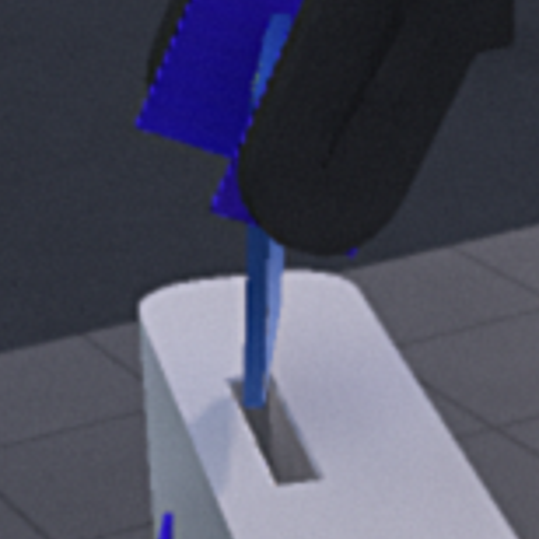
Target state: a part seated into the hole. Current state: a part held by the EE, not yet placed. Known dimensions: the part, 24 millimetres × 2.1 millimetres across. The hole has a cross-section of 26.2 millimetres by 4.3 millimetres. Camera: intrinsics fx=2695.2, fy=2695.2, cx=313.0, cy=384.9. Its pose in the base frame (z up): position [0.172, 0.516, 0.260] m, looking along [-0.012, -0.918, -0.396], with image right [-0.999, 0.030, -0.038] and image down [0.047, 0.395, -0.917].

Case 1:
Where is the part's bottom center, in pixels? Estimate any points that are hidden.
(262, 354)
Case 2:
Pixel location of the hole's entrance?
(272, 426)
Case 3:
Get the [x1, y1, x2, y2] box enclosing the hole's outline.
[227, 374, 320, 484]
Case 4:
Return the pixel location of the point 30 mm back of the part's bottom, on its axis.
(271, 73)
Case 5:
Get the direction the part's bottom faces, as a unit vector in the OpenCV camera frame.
[-0.04, 0.89, 0.45]
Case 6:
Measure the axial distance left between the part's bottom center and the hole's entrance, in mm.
4.8 mm
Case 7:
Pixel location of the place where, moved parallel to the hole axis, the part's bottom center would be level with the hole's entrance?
(264, 397)
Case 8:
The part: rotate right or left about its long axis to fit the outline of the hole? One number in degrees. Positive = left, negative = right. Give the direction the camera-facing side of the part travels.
-15
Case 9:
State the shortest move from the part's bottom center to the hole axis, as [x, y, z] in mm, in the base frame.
[-0.6, 7.2, 0.0]
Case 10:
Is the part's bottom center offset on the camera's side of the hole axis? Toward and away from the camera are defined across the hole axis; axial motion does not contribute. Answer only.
no
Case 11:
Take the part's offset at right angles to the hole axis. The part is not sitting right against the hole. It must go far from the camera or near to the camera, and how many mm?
Near to the camera, by 7.2 mm.
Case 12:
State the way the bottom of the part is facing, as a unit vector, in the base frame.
[0.07, -0.06, -1.00]
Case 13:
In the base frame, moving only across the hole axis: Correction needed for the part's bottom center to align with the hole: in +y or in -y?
+y
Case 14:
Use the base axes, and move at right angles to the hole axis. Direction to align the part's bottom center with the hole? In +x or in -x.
-x
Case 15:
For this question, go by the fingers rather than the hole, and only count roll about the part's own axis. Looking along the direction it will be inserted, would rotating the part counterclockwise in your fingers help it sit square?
Yes
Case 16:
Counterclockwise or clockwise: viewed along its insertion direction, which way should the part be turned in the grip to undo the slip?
It should be turned counterclockwise in the grip.
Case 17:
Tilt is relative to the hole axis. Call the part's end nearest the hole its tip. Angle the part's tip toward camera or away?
toward
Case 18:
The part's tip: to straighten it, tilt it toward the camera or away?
Toward, by 4°.
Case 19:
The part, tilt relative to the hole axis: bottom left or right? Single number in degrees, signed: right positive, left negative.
-4
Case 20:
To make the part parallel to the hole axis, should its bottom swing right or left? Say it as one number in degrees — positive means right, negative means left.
4
